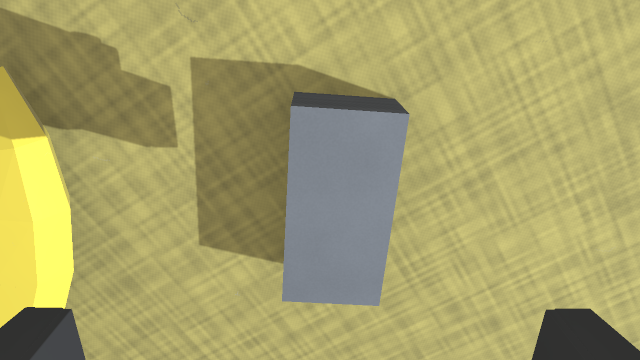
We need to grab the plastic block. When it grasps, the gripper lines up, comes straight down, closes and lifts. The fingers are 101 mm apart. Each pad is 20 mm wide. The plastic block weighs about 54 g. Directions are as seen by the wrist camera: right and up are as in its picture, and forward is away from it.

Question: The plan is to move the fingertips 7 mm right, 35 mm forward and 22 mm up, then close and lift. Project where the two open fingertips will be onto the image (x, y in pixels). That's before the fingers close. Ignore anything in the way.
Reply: (171, 227) and (496, 229)

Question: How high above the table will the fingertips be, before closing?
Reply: 32 mm

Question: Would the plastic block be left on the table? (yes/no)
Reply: yes
